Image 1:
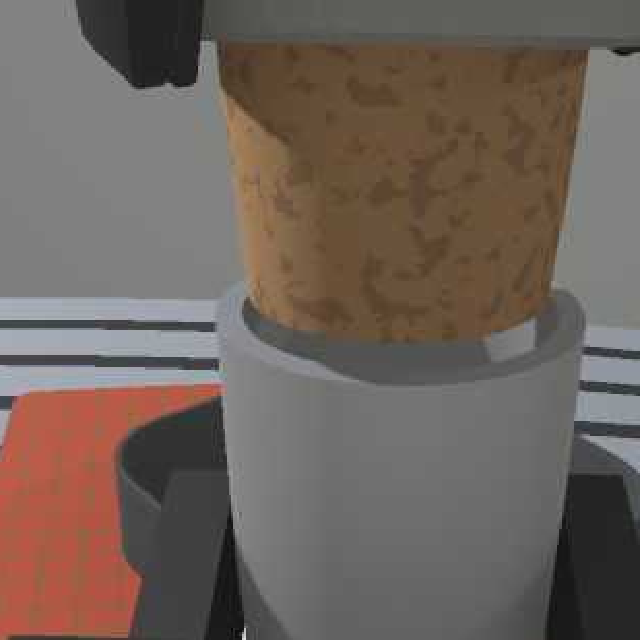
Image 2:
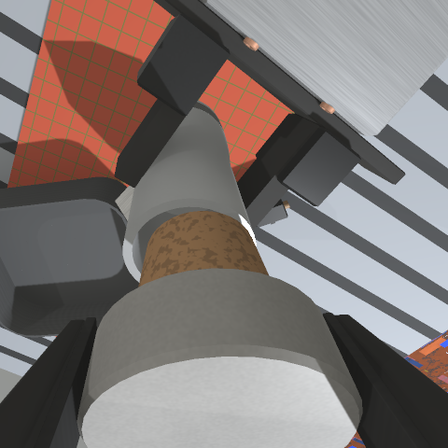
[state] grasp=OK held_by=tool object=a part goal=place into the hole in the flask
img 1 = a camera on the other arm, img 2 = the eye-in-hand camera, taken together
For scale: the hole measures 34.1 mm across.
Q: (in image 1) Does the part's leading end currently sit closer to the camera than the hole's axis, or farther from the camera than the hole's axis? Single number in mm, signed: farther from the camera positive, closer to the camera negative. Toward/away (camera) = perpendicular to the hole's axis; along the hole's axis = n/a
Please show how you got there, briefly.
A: Image 1: leading end at x=398, y=283, hole at x=400, y=303
Image 2: leading end at x=200, y=254, hole at x=189, y=253
Let g be the gap along the axis, d the offset away from image 1's camera, and s the offset to the right in image 1
s ≈ -0.3 mm
In image 1 it looks 2.1 mm out along the axis: 0.93 g + 0.37 d = 2.1
In image 2 it looks 3.1 mm across the axis (right is positive): -0.64 d - 0.77 s = 3.1
Solving: g = 4.0 mm, d = -4.5 mm
Answer: -4.5
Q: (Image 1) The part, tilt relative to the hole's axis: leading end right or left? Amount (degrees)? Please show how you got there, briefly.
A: Leading end at x=398, y=283
20 mm back along its center line: x=401, y=89
If it were straight, that would be at x=401, y=89
The difference has a component of 0.0 px right
At about 10.7 px/mm, that's 0.0 / 10.7 = 0.0 mm
Its back end leans asin(0.0 / 20) = 0° that way
Answer: 0 degrees
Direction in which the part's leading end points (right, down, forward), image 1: [-0.01, 0.80, 0.60]
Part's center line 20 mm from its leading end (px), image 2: x=206, y=317
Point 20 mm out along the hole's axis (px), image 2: x=193, y=312
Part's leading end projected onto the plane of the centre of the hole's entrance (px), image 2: x=199, y=244
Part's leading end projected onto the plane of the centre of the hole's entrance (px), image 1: x=397, y=319
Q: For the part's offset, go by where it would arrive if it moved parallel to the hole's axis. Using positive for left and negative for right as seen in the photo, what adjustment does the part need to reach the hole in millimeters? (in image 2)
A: +3.1 mm
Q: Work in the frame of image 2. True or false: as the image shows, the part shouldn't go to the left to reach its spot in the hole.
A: False
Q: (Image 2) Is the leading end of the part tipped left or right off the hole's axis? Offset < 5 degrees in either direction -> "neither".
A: neither
